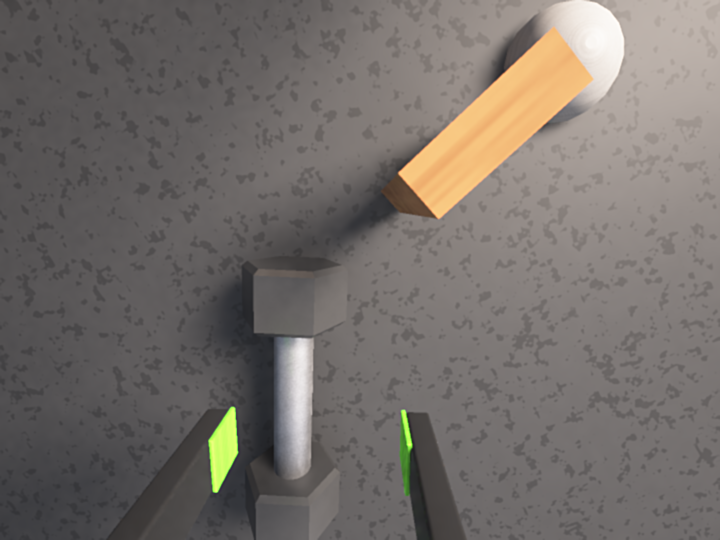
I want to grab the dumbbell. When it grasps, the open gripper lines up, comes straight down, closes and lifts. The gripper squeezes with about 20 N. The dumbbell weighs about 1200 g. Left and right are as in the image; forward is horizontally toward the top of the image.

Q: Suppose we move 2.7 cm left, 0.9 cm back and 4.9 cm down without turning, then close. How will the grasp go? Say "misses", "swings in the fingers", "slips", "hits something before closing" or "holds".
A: misses

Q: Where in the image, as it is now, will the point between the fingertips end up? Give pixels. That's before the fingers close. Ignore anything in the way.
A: [283, 392]

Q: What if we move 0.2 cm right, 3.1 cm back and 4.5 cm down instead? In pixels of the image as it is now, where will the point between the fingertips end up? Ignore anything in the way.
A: [333, 429]

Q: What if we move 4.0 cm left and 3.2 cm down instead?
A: [252, 393]

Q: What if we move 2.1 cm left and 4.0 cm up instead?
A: [238, 508]

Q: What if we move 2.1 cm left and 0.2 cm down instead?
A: [272, 428]

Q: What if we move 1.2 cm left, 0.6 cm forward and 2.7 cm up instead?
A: [275, 464]

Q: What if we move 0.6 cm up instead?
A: [315, 441]

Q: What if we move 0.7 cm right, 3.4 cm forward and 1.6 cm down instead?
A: [335, 345]

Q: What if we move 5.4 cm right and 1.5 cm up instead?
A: [448, 457]
